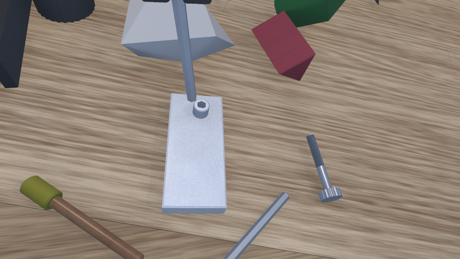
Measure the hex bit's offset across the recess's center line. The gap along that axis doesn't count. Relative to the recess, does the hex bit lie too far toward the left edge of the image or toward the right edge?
It lies too far toward the left edge.

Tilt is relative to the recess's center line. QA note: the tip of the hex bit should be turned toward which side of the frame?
Left

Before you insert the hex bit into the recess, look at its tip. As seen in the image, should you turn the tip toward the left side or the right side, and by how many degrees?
The left side, 9 degrees

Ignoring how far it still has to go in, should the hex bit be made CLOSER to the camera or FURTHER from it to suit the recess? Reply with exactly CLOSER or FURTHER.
FURTHER

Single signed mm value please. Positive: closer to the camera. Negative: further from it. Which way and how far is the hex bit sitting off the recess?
3.8
